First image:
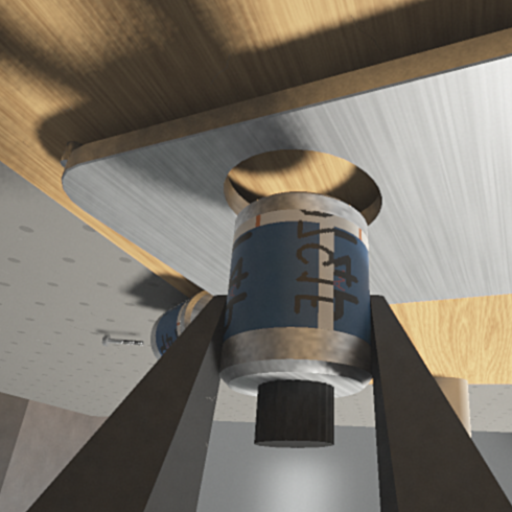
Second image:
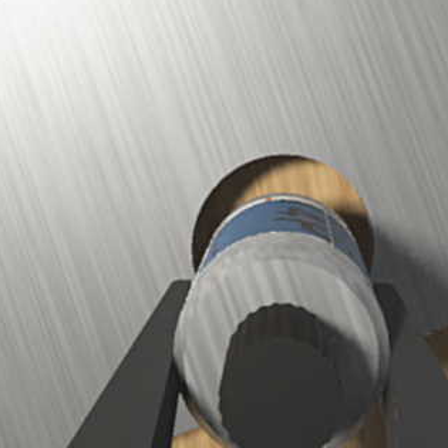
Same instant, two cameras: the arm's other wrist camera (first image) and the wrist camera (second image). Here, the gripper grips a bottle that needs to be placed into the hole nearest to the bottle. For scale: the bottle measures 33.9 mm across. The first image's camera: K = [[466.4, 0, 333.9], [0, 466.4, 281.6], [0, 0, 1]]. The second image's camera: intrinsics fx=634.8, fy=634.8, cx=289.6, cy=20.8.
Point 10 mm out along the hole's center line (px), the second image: [285, 260]
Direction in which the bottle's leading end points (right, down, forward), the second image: [0.00, 0.06, 1.00]

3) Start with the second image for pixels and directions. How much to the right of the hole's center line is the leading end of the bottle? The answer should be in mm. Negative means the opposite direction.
-1
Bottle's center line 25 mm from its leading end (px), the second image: [282, 314]
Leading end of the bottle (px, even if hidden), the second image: [283, 268]
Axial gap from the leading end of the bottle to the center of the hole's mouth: 9 mm
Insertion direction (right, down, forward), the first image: [0.05, -0.91, 0.41]
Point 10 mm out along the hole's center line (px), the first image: [300, 234]

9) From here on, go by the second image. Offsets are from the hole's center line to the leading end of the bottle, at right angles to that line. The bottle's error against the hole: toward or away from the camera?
Away

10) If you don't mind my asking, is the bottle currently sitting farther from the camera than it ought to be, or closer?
farther

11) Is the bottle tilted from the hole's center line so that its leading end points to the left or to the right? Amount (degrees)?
Right, 3 degrees

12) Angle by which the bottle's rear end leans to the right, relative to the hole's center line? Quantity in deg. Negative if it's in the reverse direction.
-3
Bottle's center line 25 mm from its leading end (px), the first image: [298, 315]
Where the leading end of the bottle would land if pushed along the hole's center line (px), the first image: [304, 197]
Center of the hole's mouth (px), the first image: [303, 201]
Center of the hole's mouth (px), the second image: [283, 246]
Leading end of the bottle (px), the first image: [301, 224]
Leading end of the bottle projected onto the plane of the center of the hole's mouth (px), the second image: [281, 256]
